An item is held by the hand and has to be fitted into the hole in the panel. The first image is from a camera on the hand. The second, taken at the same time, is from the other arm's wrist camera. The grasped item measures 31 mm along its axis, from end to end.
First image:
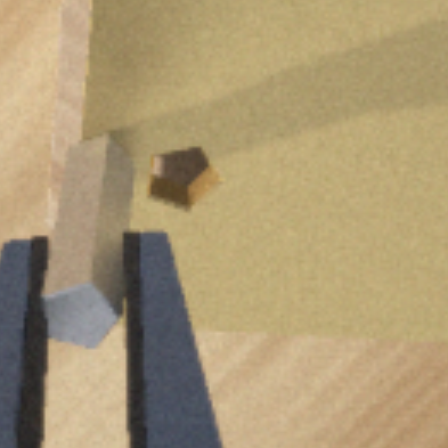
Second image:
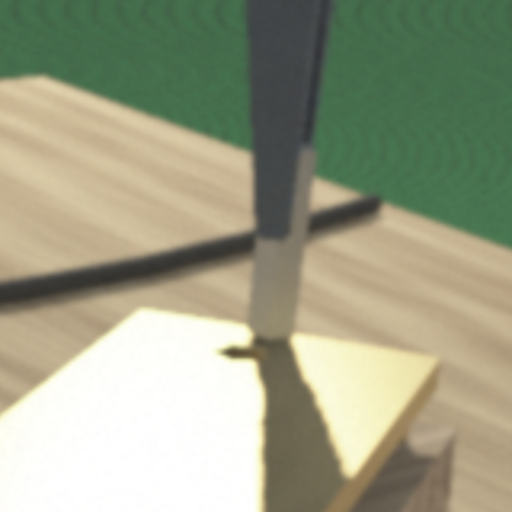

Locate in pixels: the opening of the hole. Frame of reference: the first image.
(182, 179)
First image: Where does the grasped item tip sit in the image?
(99, 163)
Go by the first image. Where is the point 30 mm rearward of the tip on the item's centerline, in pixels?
(79, 312)
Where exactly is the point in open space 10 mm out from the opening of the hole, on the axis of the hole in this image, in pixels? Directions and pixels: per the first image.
(186, 227)
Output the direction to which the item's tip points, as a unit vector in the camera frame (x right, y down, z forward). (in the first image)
[0.00, -0.44, 0.90]
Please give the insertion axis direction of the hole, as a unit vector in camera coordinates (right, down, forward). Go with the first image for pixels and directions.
[-0.05, -0.48, 0.87]
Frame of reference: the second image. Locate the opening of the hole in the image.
(241, 352)
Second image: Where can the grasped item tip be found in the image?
(271, 333)
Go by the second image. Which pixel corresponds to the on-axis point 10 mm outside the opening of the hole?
(244, 292)
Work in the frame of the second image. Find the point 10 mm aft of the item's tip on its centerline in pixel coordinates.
(278, 274)
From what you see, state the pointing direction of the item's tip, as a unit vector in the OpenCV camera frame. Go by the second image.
[-0.14, 0.95, 0.28]
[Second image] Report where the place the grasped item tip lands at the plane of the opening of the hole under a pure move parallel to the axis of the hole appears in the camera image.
(270, 336)
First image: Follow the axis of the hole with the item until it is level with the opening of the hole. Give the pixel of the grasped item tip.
(99, 161)
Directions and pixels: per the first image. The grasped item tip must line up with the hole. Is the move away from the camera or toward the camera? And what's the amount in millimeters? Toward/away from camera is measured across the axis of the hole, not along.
away, 2.8 mm
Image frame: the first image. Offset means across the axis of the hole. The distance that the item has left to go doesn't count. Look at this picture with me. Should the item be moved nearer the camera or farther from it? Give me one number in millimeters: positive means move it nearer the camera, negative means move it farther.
-2.8 mm
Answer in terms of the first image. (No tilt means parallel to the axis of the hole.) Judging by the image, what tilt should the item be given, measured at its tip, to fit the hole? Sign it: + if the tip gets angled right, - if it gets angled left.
-3.3°
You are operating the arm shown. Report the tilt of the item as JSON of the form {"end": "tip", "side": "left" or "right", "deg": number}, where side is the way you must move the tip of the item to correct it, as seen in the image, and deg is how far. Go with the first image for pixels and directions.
{"end": "tip", "side": "left", "deg": 3.3}
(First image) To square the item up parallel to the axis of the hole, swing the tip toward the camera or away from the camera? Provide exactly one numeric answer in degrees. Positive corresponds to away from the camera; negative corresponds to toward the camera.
-2.8
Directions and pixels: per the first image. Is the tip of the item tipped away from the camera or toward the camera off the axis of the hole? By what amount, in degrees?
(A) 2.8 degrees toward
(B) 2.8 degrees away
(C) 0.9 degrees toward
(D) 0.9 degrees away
B
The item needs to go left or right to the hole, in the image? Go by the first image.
Right
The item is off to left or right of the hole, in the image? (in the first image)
Left
